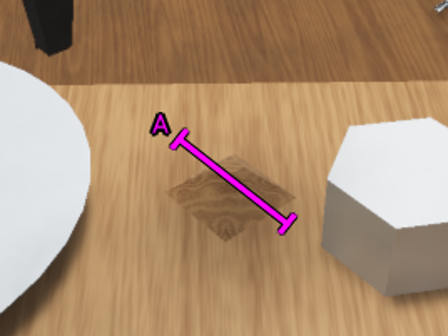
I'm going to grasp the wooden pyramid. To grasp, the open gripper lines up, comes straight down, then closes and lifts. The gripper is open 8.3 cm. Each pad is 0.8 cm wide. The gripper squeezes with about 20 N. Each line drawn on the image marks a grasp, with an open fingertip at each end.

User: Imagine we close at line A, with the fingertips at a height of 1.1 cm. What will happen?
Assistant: It slips out of the fingers as they lift.
